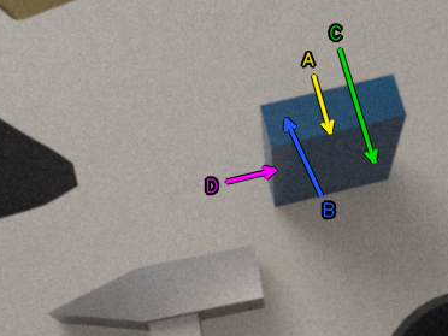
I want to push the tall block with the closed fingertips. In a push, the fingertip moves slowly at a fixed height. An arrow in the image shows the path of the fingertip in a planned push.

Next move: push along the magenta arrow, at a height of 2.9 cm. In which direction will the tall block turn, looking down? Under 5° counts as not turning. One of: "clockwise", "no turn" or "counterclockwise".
no turn
